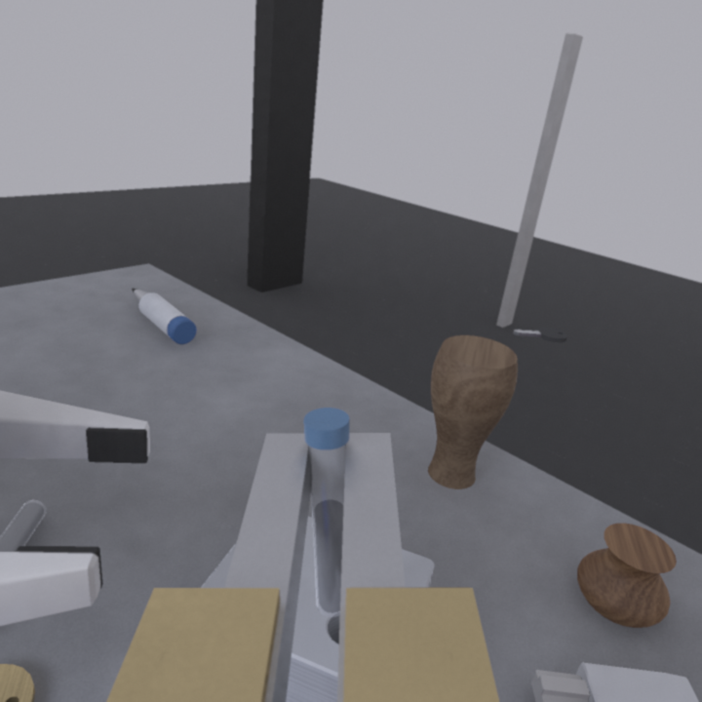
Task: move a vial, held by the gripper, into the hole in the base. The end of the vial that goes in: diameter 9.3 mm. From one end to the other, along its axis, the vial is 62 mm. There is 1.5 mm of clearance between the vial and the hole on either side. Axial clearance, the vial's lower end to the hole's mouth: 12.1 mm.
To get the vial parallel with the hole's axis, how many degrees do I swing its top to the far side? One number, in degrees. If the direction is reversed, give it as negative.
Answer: -1

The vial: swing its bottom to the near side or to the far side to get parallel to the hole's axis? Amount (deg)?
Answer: 1° to the far side

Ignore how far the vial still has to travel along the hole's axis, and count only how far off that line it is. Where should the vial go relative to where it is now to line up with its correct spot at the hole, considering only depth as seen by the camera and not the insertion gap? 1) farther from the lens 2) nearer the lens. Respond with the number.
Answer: 1

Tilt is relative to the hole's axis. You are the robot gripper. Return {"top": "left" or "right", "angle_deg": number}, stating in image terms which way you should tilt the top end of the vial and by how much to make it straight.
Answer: {"top": "right", "angle_deg": 7}

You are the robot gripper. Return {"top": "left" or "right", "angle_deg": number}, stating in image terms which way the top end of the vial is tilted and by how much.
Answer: {"top": "left", "angle_deg": 7}

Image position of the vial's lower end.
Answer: (332, 605)

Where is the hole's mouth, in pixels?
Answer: (347, 627)

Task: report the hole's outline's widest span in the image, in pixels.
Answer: 41

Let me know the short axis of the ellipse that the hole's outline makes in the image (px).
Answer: 35

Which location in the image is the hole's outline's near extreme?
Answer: (345, 645)

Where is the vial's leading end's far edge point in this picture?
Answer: (334, 593)

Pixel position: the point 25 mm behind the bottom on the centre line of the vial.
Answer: (330, 536)

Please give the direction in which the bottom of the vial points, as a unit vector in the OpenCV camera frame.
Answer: [0.01, 0.92, 0.40]

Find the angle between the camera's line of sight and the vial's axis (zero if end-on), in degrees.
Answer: 43

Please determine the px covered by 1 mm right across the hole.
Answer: 3.3

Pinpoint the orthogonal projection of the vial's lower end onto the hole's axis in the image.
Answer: (352, 598)

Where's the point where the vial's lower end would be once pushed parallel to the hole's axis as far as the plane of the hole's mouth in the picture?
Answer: (328, 633)
